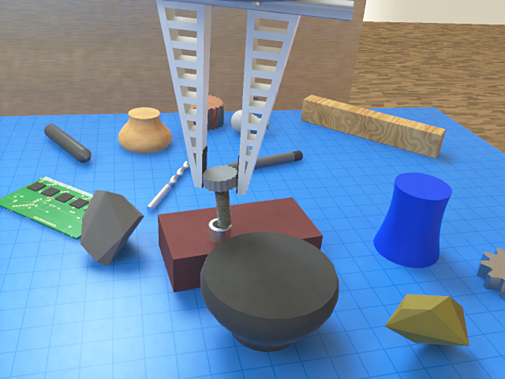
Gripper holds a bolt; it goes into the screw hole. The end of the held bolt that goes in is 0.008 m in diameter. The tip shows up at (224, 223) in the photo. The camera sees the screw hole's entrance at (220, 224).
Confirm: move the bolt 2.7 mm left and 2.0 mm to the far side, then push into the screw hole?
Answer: Not yet. Swing the bolt's top 7° right, pivoting on its tip. Then make that move, and slide it straight in.

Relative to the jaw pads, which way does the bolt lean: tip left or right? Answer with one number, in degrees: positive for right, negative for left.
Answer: 7

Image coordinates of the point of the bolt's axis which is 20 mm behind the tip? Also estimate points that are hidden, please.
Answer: (222, 193)

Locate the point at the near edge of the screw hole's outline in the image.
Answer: (220, 228)

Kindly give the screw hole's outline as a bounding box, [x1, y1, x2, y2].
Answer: [212, 219, 228, 228]

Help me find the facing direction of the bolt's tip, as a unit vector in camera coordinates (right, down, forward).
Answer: [0.05, 0.88, 0.48]

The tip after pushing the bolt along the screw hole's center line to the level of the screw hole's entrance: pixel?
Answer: (224, 226)

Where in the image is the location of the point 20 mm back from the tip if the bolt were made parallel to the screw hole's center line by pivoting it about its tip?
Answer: (226, 193)

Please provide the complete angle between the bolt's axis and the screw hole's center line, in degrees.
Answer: 7°
